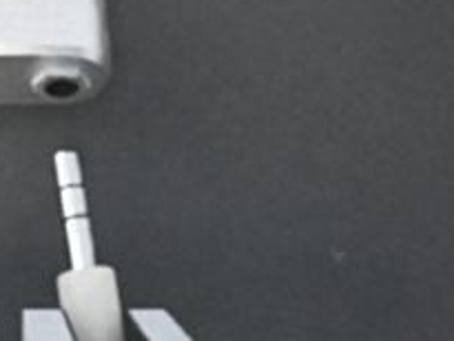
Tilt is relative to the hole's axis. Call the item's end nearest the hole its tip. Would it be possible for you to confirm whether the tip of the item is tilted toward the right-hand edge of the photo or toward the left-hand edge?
It is tilted toward the left-hand edge.
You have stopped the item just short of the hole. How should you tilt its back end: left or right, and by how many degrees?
Left, 7°
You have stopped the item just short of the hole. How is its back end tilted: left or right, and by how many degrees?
Right, 7°
